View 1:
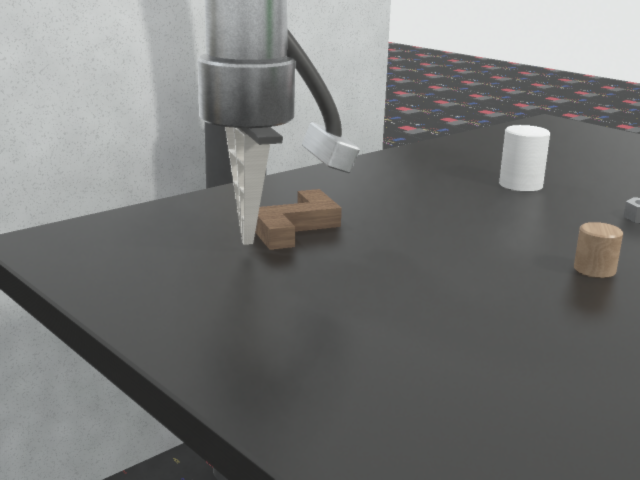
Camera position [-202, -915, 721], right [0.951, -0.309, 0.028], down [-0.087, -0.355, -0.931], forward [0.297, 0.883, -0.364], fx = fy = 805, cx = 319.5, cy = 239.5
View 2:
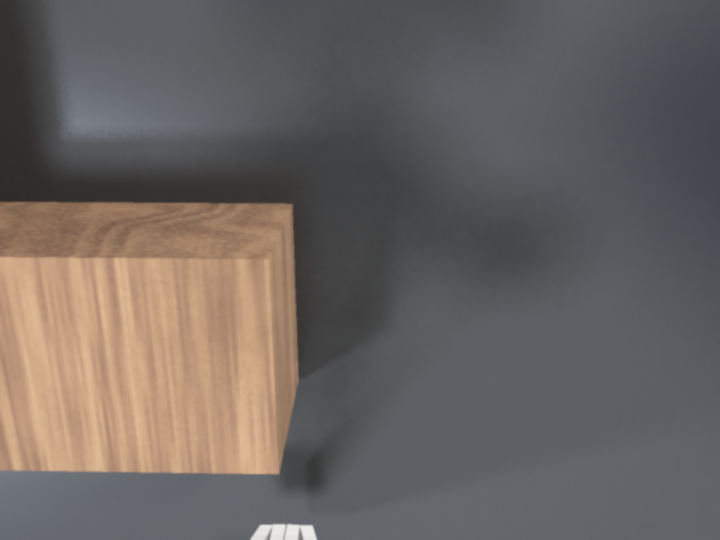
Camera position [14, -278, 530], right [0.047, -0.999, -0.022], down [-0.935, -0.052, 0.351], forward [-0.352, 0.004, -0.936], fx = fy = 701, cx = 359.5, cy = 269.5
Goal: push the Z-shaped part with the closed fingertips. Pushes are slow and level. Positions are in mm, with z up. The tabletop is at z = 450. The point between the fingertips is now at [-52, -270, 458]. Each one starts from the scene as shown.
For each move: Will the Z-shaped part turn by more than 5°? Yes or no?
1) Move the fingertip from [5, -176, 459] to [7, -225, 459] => No
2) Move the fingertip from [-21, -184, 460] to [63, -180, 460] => Yes
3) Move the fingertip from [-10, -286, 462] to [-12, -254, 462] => Yes
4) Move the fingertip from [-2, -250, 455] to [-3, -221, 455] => Yes
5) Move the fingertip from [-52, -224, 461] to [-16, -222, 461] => No
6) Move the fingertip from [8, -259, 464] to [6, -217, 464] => No
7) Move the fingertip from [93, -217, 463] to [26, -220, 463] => No
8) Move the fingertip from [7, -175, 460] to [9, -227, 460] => No
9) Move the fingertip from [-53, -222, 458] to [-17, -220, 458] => No
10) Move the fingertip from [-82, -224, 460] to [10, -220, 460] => No
